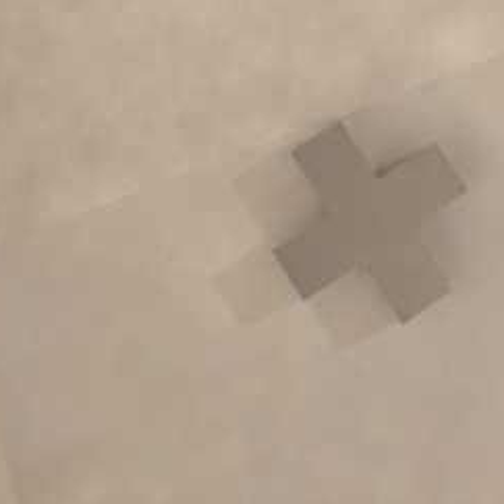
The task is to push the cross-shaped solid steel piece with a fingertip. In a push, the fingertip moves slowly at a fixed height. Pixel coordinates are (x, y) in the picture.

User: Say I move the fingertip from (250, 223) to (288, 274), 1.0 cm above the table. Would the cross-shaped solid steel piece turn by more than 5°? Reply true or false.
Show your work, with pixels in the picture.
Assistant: In the picture, it goes mostly down.
The center of mass is at (371, 220).
The push's line passes left of the center of mass.
Pushing down, left of the center of mass, turns it counterclockwise.
Answer: true
